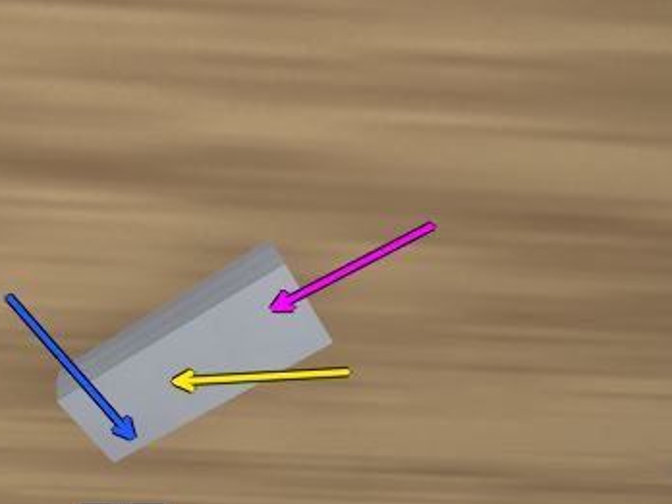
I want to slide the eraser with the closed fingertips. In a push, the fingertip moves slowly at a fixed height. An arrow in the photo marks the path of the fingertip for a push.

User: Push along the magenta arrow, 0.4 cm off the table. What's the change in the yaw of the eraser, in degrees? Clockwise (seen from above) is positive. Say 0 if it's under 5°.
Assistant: 0

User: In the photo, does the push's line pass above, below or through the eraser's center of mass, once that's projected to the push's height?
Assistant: Through it

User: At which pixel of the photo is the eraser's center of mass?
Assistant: [186, 357]

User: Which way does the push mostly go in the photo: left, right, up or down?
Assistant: left

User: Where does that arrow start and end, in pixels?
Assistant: From [431, 226] to [274, 307]
